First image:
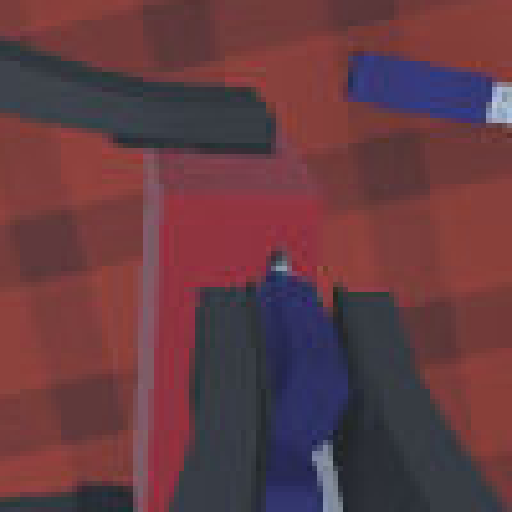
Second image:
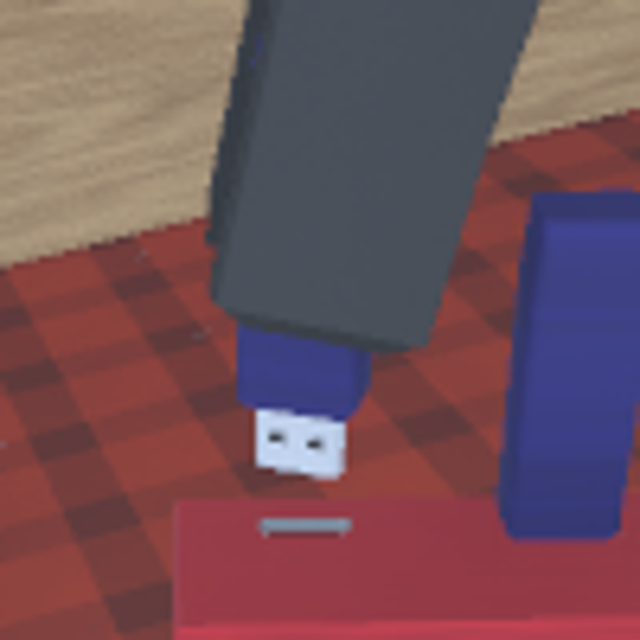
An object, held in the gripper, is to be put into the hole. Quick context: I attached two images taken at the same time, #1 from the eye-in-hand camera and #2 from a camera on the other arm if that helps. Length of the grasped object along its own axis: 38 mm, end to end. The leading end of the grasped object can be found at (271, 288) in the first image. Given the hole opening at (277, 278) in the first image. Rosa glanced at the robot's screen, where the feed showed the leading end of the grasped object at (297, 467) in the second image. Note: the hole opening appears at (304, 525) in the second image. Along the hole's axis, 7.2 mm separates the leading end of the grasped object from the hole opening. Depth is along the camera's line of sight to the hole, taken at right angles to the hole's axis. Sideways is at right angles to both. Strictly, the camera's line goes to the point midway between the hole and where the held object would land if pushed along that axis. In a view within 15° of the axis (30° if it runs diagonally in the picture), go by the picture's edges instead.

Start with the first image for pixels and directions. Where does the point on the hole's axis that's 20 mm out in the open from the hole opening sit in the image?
(297, 328)
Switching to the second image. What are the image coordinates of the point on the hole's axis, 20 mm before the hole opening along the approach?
(309, 327)
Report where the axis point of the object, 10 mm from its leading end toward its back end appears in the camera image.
(304, 366)
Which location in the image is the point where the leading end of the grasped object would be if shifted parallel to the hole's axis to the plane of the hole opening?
(296, 536)
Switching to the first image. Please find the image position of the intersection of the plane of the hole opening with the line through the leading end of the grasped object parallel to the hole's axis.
(265, 272)
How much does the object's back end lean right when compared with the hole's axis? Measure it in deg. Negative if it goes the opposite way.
-1
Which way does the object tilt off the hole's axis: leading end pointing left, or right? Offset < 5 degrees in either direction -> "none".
none
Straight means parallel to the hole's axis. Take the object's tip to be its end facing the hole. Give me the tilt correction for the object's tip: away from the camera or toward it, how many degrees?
Away from the camera, 2°
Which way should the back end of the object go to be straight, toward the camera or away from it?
Toward the camera, by 2°.
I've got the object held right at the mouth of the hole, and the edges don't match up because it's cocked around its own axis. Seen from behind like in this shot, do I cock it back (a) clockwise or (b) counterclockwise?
b
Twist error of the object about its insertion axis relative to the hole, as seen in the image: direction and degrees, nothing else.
clockwise 19°
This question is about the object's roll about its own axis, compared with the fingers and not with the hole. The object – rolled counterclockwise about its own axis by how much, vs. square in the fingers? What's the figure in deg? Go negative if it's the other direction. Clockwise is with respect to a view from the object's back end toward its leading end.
-19
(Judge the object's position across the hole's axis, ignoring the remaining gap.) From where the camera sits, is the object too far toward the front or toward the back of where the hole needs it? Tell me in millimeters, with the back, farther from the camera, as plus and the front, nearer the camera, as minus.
-1.6 mm
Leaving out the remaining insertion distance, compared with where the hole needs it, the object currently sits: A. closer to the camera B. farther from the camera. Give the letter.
A
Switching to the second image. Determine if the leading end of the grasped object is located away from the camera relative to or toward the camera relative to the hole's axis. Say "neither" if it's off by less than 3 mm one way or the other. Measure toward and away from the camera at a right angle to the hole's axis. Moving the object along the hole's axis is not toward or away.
neither
